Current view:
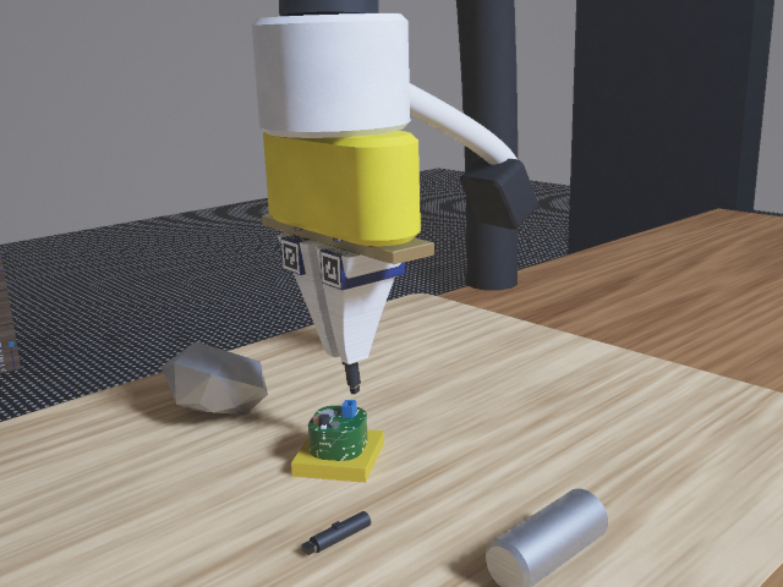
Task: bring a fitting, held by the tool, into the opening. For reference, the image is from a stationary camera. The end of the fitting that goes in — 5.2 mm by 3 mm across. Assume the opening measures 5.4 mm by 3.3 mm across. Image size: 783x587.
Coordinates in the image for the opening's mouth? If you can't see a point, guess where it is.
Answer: [349, 403]

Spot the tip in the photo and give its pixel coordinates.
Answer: [355, 392]

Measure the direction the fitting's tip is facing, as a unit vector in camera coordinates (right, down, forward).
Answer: [0.12, 0.95, 0.28]

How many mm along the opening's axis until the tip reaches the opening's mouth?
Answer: 2.5 mm

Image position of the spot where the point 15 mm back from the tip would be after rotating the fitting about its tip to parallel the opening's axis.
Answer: [354, 366]

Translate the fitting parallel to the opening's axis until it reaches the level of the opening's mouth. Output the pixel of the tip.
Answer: [355, 397]

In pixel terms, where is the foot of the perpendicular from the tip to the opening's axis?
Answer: [348, 398]

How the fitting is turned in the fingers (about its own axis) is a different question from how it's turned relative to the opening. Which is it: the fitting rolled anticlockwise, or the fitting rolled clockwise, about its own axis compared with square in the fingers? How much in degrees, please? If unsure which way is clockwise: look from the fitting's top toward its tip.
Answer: Unclear from this view: somewhere between 16° anticlockwise and 74° anticlockwise. A closer look or another angle would help.

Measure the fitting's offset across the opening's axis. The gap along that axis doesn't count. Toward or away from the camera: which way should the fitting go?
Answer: Toward the camera

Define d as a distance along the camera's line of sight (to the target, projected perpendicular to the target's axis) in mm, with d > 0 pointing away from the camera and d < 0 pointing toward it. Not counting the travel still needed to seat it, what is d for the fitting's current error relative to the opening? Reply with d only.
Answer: 7.4

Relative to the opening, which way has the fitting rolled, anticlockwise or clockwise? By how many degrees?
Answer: Unclear from this view: probably between 65° clockwise and 6° clockwise. I'd look again from closer, or from another side.
